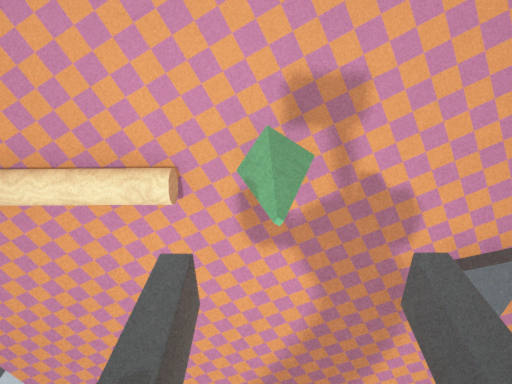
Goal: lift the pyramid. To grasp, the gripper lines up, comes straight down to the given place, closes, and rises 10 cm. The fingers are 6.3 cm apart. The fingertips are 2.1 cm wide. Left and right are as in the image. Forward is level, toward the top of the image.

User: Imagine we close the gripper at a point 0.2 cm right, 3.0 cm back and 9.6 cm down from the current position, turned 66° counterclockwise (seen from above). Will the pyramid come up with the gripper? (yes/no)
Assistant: yes
